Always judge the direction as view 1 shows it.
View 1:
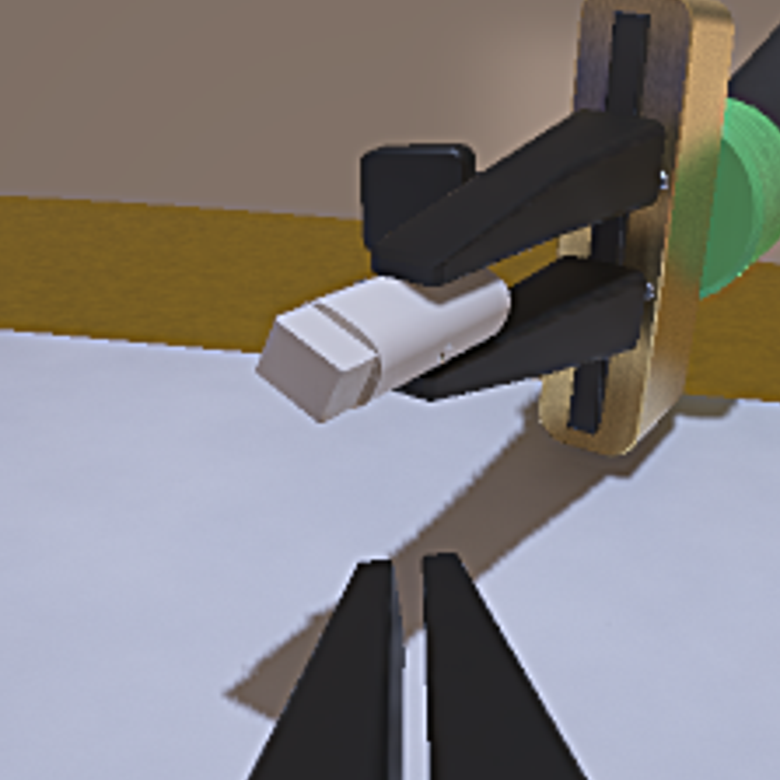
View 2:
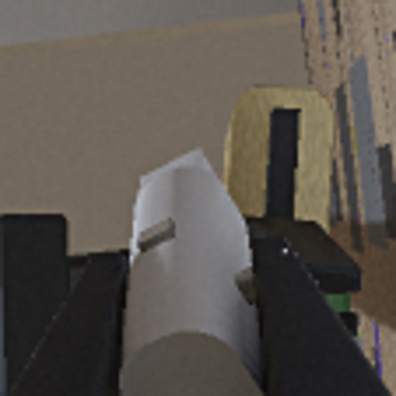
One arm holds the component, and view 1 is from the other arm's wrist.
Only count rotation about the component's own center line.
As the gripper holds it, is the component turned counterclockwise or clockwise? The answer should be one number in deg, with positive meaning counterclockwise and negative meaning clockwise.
-22
